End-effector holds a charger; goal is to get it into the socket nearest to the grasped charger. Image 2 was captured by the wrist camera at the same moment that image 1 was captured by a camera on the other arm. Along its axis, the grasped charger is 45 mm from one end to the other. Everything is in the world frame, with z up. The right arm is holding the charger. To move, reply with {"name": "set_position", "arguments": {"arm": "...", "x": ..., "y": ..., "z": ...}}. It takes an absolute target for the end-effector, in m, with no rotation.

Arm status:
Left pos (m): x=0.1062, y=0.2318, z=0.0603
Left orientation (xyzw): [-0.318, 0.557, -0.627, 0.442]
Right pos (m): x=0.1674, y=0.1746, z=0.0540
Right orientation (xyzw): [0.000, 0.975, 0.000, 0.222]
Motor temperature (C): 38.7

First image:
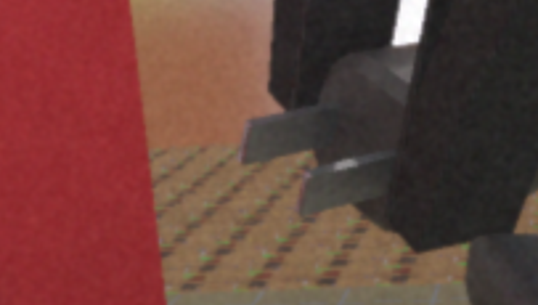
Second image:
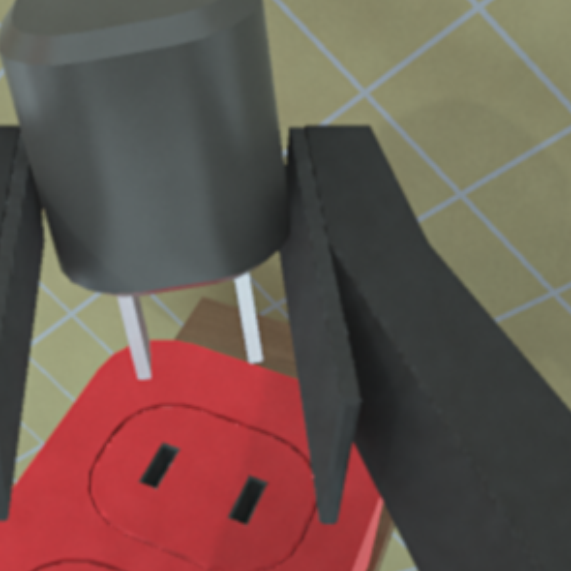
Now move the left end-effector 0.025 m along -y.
{"name": "set_position", "arguments": {"arm": "left", "x": 0.1062, "y": 0.2068, "z": 0.0603}}
